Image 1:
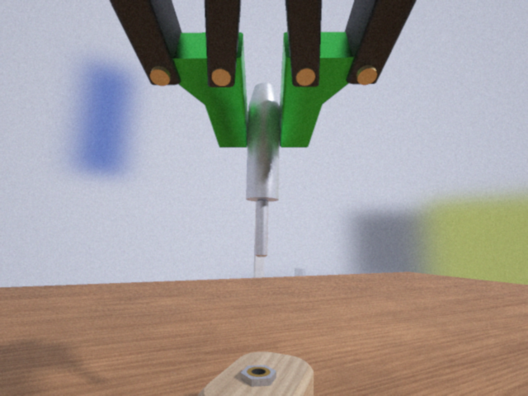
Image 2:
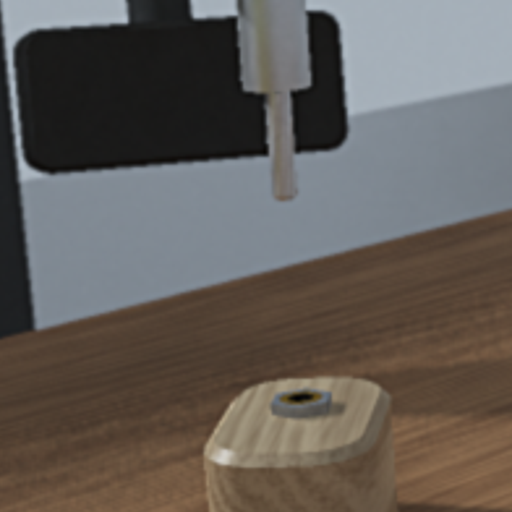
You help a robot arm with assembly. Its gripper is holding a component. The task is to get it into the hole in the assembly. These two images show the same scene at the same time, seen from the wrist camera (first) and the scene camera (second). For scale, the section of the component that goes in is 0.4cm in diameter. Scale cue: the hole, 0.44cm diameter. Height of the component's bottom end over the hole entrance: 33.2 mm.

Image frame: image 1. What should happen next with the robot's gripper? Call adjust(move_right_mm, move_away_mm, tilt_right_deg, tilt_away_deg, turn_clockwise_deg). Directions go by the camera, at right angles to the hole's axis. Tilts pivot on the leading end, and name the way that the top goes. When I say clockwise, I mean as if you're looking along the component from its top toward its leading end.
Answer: adjust(-0.1, 0.1, 0, 0, 0)
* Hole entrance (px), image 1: [258, 371]
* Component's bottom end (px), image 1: [261, 256]
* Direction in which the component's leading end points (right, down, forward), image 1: [-0.02, 0.99, -0.15]
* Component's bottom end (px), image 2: [285, 198]
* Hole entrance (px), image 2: [301, 397]
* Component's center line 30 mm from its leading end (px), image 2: [271, 10]
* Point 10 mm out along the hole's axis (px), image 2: [296, 339]
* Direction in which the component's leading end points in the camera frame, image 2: [0.05, 0.97, 0.24]
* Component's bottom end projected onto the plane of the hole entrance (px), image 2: [300, 397]
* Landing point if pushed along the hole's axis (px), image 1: [259, 371]
